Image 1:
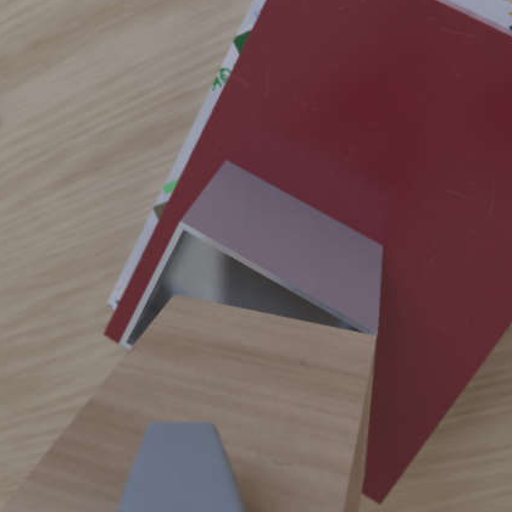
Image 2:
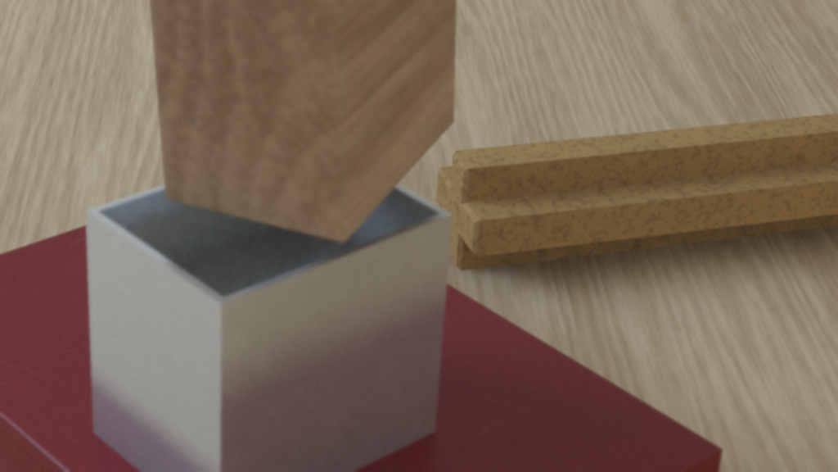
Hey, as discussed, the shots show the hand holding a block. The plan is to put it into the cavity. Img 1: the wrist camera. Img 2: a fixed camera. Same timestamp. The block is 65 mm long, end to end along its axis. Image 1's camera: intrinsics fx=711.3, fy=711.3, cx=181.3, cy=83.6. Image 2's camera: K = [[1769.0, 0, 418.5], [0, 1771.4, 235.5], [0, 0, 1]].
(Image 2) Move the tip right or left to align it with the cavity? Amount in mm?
6.3 mm left
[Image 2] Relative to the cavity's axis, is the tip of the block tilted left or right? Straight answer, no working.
right
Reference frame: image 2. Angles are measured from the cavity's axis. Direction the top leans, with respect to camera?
Toward the camera.
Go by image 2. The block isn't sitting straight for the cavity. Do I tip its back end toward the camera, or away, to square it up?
Away
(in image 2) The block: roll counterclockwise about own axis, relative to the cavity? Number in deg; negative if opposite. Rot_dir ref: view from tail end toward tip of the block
24
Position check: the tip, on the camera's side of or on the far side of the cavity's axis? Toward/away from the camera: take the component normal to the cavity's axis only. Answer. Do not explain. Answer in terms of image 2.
far side
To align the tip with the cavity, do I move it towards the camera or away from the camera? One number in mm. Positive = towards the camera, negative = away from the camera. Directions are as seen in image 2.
4.3
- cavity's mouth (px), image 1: [240, 339]
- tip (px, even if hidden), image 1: [267, 381]
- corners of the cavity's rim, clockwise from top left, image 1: [183, 229], [368, 335], [296, 447], [126, 342]
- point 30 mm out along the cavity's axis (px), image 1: [200, 440]
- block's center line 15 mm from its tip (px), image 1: [246, 430]
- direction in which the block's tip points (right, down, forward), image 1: [0.35, -0.17, 0.92]
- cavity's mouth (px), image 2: [271, 212]
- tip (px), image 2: [315, 161]
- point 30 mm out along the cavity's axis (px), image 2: [275, 21]
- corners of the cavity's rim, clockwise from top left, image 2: [98, 211], [311, 140], [440, 213], [223, 297]
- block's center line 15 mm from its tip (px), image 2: [312, 69]
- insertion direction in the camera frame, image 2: [-0.06, 0.87, 0.49]
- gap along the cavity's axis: 6.4 mm
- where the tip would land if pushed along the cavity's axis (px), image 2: [314, 199]
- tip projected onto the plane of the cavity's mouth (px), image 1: [272, 361]
